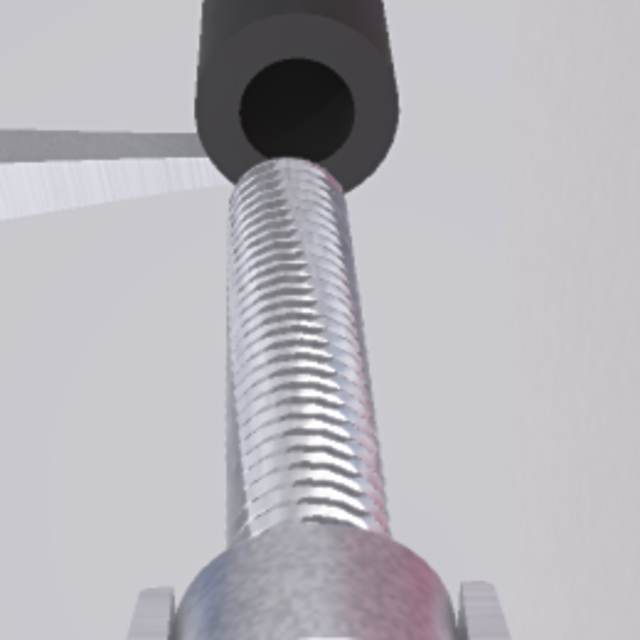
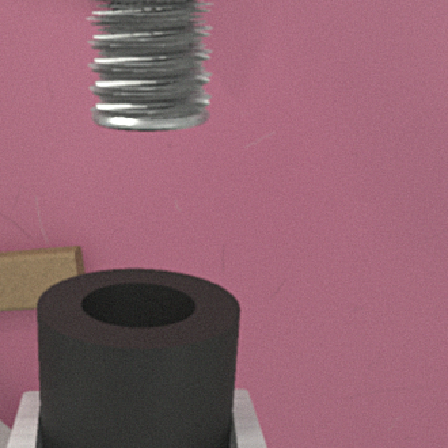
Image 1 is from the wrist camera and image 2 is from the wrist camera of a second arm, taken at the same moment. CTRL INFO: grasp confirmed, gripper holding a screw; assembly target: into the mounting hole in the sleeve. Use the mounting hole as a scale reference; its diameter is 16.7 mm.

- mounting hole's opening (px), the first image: (297, 113)
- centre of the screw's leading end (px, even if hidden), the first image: (287, 210)
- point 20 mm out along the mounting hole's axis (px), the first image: (300, 178)
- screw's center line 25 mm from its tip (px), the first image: (293, 305)
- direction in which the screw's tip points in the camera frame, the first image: [-0.06, -0.60, 0.80]
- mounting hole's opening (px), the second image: (138, 304)
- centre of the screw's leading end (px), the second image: (150, 121)
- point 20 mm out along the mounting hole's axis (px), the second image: (141, 167)
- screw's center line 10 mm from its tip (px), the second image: (150, 39)
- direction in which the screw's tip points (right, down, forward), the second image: [0.02, 0.91, 0.41]
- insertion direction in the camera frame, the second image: [-0.02, 0.90, 0.43]
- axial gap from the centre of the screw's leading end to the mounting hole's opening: 26.6 mm
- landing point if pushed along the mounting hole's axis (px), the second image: (145, 309)
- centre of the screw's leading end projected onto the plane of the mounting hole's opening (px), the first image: (284, 121)
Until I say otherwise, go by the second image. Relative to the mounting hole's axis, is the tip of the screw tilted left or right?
right
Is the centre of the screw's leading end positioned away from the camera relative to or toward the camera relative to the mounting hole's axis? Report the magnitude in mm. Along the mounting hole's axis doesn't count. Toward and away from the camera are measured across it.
2.0 mm toward
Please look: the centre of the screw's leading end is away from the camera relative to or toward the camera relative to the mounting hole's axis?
toward
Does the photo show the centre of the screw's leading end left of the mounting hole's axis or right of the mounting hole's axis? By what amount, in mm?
1.1 mm right
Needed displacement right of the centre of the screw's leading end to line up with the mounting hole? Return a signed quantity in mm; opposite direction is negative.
-1.1
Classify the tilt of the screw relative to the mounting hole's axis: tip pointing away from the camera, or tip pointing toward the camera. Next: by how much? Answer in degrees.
1° toward
